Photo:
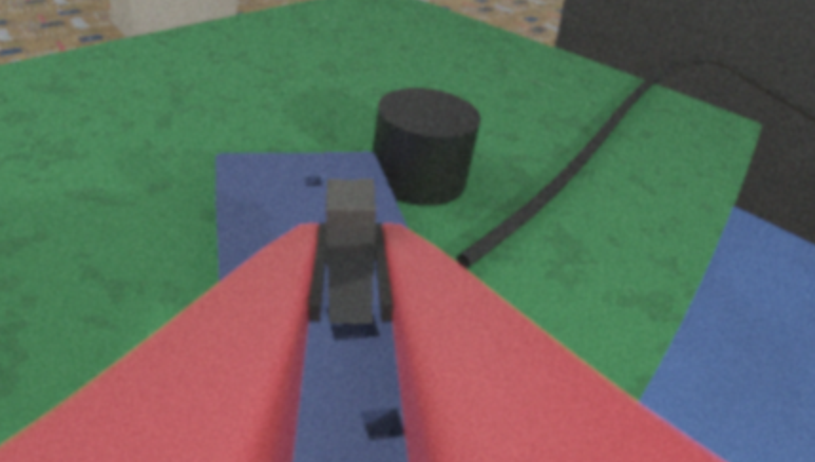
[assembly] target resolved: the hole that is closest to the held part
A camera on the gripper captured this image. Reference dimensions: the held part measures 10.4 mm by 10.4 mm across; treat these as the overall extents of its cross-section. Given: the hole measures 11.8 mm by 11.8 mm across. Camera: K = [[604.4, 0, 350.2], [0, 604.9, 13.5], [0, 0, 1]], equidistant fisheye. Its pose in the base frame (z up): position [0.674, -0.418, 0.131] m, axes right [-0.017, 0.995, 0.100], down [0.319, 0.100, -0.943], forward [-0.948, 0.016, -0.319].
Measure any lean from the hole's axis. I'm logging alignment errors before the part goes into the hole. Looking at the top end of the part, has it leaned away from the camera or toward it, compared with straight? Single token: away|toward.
toward
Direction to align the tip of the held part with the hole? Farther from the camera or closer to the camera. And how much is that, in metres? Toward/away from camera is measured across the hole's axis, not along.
0.0005 m closer
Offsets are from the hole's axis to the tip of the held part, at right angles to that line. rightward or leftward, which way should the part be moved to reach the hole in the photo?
rightward
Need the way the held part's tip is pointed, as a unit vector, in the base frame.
[-0.06, 0.10, -0.99]
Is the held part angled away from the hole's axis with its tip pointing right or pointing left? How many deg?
5.3 degrees right
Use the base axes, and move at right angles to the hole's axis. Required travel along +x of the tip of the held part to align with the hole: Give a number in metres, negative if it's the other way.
+0.0006
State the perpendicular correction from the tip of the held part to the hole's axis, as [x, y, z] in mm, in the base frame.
[0.6, 0.9, 0.0]
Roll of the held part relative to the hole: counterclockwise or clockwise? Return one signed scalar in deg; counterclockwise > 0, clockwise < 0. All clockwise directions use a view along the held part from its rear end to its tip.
-11.7
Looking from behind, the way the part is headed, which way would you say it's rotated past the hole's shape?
Clockwise.
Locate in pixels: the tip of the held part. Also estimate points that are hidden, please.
[350, 309]
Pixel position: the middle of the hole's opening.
[352, 321]
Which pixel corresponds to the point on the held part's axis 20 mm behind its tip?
[350, 254]
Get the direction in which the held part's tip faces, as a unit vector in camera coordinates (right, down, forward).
[0.00, 0.93, 0.38]
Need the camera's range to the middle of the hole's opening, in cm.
15.9 cm
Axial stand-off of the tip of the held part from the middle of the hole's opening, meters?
0.0043 m
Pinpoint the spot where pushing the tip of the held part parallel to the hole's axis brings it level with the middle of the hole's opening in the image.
[348, 320]
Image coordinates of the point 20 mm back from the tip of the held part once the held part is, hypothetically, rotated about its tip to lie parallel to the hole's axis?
[359, 251]
